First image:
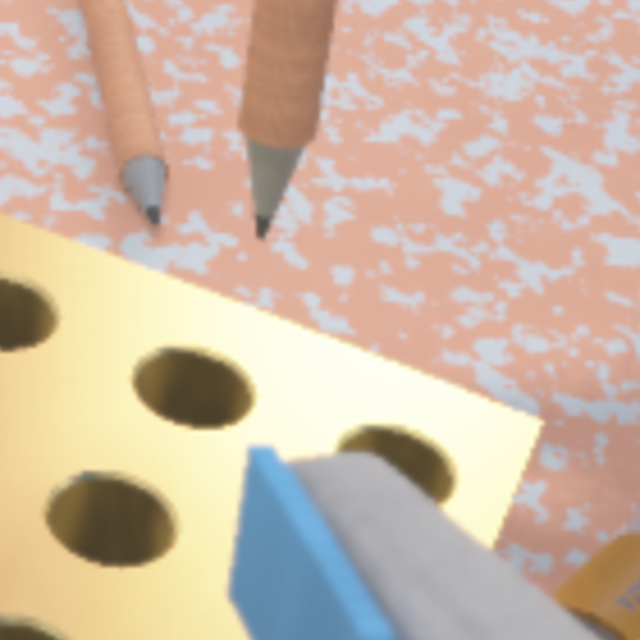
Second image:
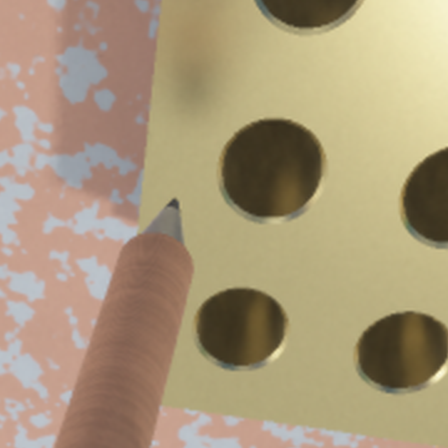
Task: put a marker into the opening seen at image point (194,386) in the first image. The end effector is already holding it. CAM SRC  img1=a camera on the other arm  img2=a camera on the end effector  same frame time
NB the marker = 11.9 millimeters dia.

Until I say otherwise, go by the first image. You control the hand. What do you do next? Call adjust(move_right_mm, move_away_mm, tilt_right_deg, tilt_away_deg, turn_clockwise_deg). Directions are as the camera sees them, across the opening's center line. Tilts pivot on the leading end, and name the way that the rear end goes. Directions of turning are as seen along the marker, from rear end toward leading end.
adjust(-4.6, -15.5, 4, -4, 0)
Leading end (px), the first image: (260, 237)
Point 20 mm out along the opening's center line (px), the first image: (218, 284)
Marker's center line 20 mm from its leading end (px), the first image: (277, 123)
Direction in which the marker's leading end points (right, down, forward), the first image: [-0.01, 0.80, 0.60]
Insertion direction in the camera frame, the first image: [-0.06, 0.74, 0.67]
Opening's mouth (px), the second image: (271, 173)
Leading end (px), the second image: (174, 201)
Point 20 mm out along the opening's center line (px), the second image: (269, 225)
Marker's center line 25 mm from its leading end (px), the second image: (149, 288)
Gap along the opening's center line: 19 mm
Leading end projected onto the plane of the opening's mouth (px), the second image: (184, 153)
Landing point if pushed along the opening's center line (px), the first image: (237, 332)
